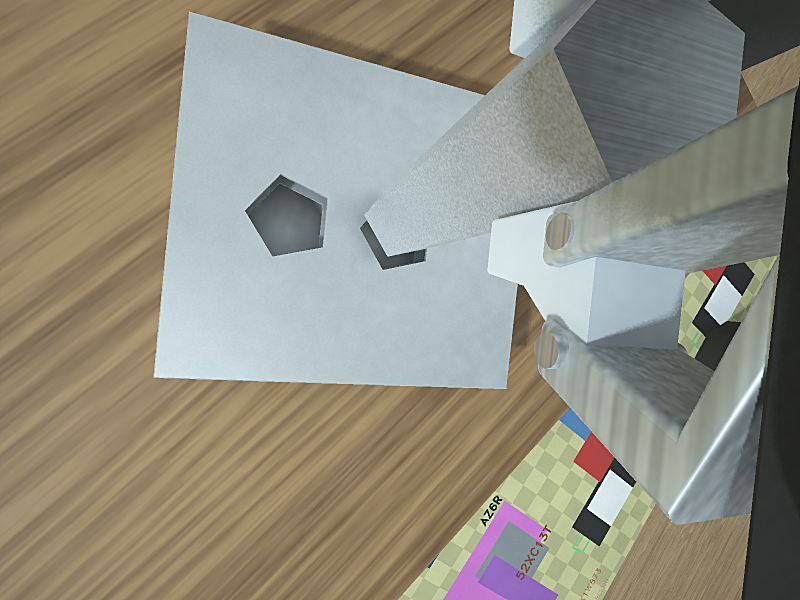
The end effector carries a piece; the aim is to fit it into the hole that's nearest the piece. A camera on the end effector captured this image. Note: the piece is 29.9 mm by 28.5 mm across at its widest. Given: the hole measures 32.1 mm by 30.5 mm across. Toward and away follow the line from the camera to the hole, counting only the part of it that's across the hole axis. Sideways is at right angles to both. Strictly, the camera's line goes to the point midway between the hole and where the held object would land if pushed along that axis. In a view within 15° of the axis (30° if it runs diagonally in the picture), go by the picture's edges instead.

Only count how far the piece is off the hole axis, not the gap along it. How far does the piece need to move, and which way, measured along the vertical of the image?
4.4 mm toward the bottom

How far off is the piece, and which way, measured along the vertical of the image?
4.4 mm toward the top

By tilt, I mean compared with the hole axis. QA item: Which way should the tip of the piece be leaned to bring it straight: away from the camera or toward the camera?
The tip should be leaned 2.0° toward the camera.

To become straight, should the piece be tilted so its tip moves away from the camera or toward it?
It should be tilted so its tip moves toward the camera.
